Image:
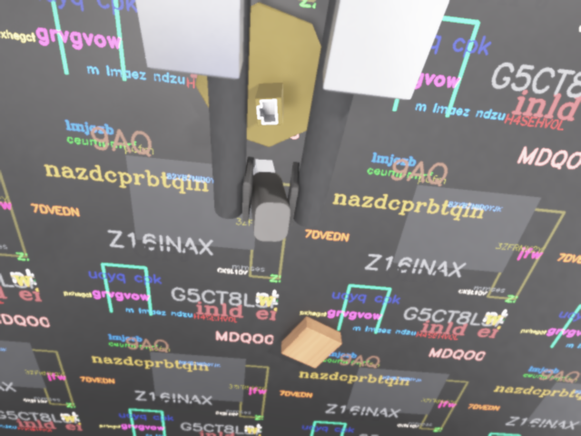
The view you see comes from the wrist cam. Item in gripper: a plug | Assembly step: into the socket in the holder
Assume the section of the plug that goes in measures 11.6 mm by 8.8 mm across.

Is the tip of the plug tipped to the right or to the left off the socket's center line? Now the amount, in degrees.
8° left

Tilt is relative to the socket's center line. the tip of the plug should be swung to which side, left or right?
right

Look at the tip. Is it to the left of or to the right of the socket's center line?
Right

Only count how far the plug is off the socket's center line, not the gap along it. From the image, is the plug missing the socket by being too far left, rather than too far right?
No

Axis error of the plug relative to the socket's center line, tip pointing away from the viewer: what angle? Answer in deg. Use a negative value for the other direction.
3

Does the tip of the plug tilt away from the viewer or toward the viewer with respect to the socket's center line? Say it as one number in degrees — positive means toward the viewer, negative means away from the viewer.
-3

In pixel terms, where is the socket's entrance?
x=269, y=112

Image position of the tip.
x=262, y=172

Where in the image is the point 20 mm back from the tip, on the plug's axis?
x=266, y=195

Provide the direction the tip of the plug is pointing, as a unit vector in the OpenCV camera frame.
[-0.14, -0.51, 0.85]

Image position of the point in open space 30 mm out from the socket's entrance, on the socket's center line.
x=266, y=129

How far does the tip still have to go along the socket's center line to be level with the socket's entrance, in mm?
79.5 mm

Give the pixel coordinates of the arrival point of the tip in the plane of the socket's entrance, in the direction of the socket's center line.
x=271, y=113
